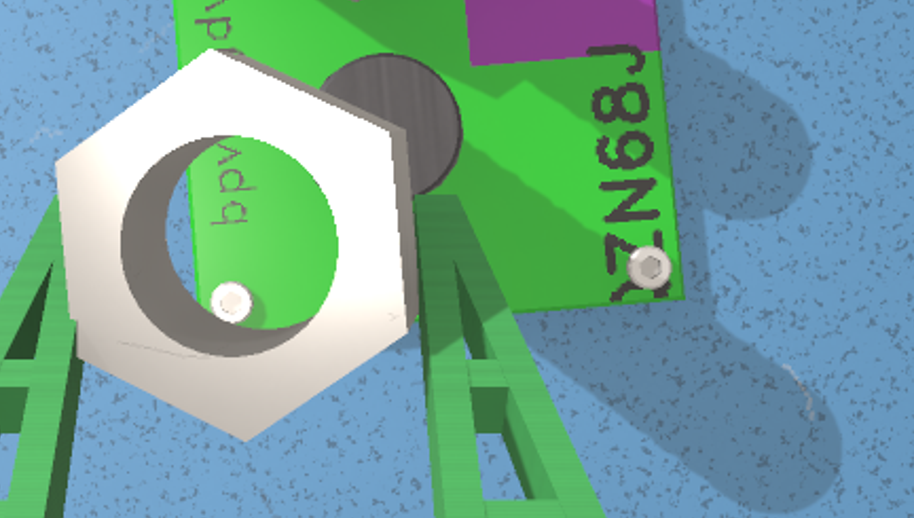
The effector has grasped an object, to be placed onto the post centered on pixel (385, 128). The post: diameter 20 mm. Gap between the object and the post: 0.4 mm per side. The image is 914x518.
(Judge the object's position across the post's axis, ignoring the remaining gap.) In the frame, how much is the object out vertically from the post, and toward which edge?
12.9 mm, toward the bottom edge

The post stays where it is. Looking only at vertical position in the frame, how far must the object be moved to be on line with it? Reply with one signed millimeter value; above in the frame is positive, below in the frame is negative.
+12.9 mm

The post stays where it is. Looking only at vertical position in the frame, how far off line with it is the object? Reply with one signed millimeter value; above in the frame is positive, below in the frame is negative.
-12.9 mm

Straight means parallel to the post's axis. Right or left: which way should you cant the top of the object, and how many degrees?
Right, 9 degrees

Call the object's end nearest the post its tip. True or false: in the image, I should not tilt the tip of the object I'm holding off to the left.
False

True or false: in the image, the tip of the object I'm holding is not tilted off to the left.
True

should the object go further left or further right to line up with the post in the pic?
further right

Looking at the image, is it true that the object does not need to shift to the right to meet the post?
No

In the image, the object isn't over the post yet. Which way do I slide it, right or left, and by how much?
Right, 14.8 mm

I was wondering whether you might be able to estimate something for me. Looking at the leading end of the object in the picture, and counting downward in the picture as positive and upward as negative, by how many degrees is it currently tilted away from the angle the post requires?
-5°

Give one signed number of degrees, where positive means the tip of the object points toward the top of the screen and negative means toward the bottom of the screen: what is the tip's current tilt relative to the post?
5
